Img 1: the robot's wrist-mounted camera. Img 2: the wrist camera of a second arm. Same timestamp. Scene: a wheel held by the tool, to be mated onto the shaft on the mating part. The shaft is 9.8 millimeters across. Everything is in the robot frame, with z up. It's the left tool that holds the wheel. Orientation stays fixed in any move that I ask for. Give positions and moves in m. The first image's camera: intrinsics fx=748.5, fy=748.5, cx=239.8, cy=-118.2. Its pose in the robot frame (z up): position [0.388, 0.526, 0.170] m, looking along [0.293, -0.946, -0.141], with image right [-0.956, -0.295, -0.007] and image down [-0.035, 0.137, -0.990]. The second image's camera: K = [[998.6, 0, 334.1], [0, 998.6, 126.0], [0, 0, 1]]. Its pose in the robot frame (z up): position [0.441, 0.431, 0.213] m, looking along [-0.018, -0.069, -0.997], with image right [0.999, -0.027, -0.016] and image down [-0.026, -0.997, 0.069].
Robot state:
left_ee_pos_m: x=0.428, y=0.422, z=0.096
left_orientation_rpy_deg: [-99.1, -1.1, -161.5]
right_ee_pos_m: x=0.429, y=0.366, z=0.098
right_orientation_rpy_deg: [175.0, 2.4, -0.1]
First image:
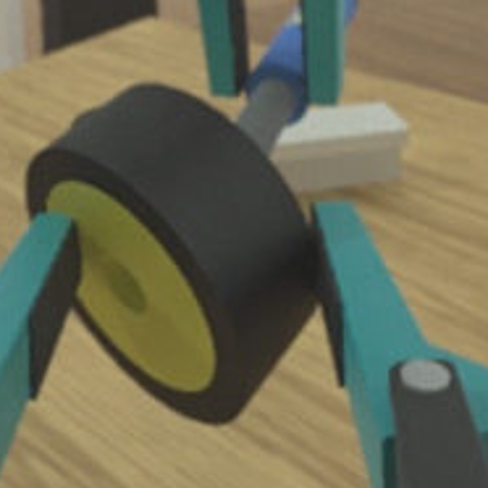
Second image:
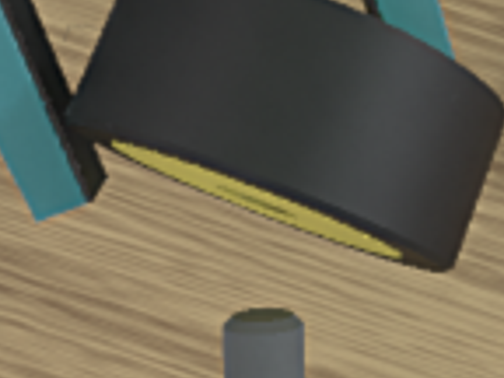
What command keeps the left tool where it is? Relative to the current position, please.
x=0.000, y=0.000, z=0.000
